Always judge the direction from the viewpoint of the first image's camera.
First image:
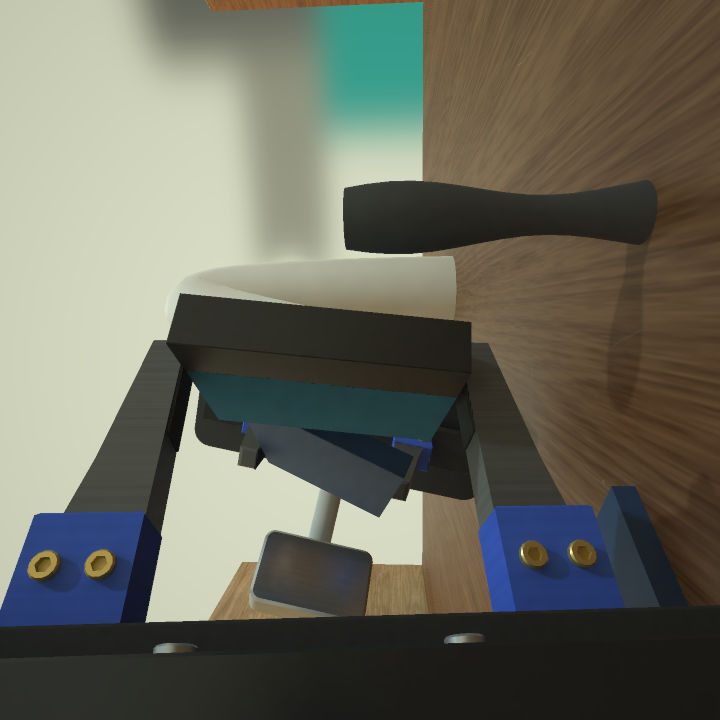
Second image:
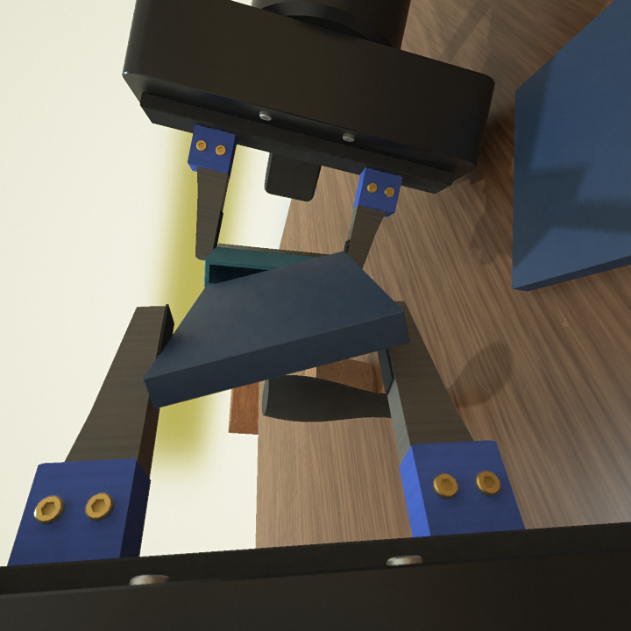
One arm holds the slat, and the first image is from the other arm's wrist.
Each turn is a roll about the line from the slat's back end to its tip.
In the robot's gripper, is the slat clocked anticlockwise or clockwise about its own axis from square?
Clockwise
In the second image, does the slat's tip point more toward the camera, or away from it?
Away
